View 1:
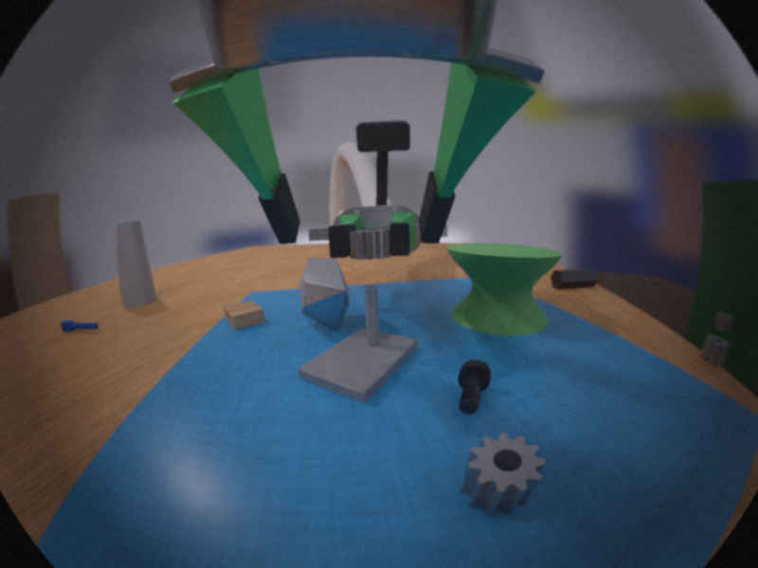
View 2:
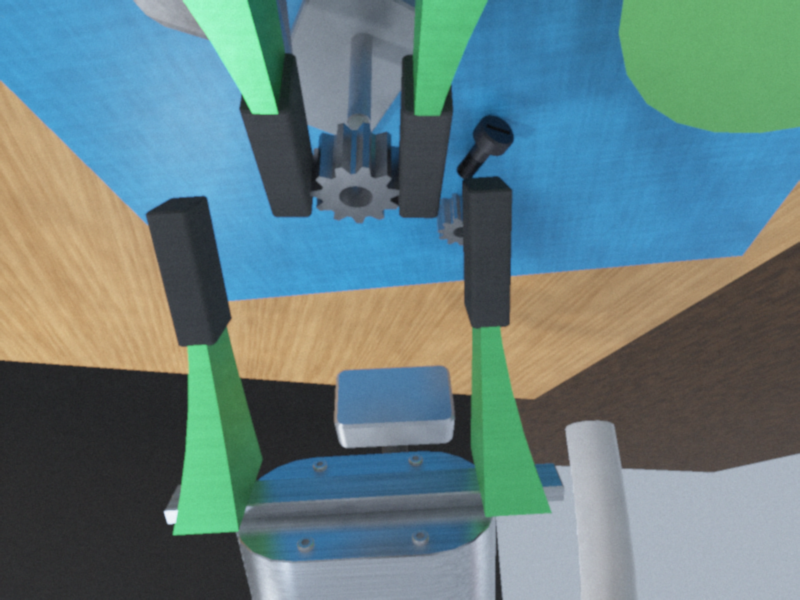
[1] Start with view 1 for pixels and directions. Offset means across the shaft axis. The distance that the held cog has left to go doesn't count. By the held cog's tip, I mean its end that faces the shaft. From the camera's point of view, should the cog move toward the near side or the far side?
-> Toward the near side.
